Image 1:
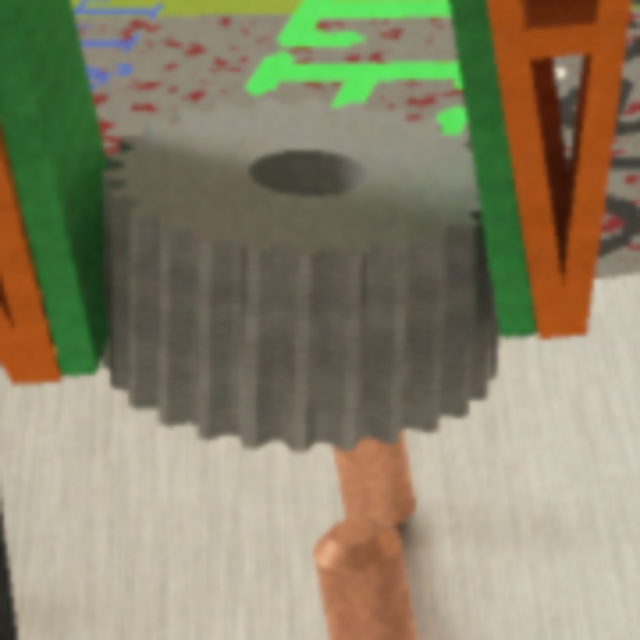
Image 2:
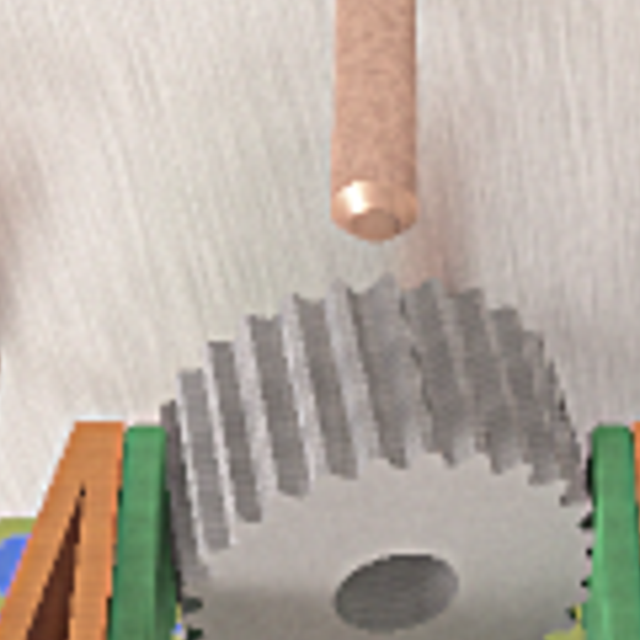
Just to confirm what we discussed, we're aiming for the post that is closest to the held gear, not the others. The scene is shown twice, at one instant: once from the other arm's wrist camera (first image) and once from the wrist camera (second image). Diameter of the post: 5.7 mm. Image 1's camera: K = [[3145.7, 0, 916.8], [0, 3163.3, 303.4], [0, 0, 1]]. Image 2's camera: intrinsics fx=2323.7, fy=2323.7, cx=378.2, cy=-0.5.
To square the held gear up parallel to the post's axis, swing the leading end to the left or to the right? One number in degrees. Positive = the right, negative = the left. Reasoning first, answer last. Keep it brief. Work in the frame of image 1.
Leading end at (302, 360)
10 mm back along its center line: (307, 212)
If it were straight, that would be at (276, 217)
The difference has a component of 31.0 px to the right
At about 16.83 px/mm, that's 31.0 / 16.83 = 1.8 mm
Its back end leans asin(1.8 / 10) = 10° that way, so its leading end points to the left
So: 10
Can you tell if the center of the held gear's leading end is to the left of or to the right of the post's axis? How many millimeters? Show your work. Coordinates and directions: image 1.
Leading end at (302, 360), post at (354, 530)
Gap along the axis ≈ 13.6 mm
Pushed straight on, it lands at (336, 544)
Its miss has a component of 20.0 px to the left
Scale that way ≈ 15.85 px/mm
Offset = 20.0 / 15.85 = 1.3 mm
So: 1.3 mm left
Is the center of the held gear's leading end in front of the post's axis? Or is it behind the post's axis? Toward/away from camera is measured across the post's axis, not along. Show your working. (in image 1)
Image 1: leading end at (302, 360), post at (354, 530)
Image 2: leading end at (357, 416), post at (375, 225)
Let g be the gap along the axis, d the offset away from image 1's camera, and s the offset to the right in image 1
s ≈ -1.3 mm
In image 1 it looks 10.9 mm out along the axis: 0.85 g + 0.53 d = 10.9
In image 2 it looks 11.3 mm out along the axis: 0.76 g - 0.64 d - 0.12 s = 11.3
Solving: g = 13.6 mm, d = -1.3 mm
So: In front
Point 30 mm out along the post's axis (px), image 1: (278, 108)
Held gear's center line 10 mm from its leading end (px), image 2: (387, 554)
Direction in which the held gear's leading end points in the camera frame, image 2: [-0.18, -0.64, 0.75]
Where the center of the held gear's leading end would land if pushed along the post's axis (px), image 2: (359, 239)
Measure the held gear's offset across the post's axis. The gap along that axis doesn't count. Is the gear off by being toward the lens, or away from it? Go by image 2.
Away from the lens, 1.4 mm.
